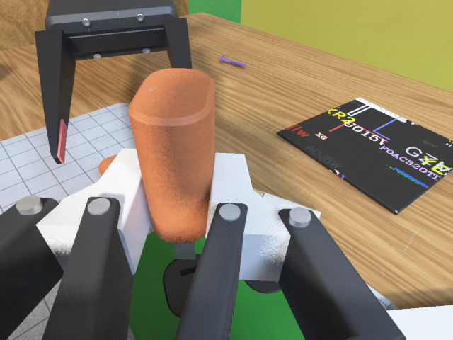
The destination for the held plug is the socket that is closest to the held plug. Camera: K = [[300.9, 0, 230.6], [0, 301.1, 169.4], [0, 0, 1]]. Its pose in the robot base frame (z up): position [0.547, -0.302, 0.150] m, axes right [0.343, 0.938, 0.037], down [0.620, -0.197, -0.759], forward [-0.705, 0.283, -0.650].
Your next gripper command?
Turn the held plug 22° counterclockwise, as seen from its top. Then slide it straight in.
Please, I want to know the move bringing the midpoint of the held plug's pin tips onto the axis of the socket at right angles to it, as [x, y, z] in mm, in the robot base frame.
[0.1, 0.2, 0.0]
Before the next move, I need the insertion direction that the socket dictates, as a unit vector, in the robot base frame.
[0.00, 0.00, -1.00]
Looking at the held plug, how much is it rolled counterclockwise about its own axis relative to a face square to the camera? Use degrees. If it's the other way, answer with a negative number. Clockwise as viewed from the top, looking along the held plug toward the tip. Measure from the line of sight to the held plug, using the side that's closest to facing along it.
-12
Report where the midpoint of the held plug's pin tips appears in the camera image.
(188, 242)
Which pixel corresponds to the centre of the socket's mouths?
(192, 284)
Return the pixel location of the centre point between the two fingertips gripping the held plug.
(185, 175)
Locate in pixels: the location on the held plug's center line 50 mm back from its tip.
(177, 119)
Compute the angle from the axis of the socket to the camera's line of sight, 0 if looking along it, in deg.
29°
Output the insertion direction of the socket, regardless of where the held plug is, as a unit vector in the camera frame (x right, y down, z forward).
[-0.04, 0.76, 0.65]
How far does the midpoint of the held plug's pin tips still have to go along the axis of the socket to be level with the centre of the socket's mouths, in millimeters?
28.8 mm
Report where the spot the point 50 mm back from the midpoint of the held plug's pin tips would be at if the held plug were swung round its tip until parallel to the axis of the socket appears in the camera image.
(177, 119)
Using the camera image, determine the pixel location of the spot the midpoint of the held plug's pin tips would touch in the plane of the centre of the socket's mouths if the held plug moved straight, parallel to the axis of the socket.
(192, 284)
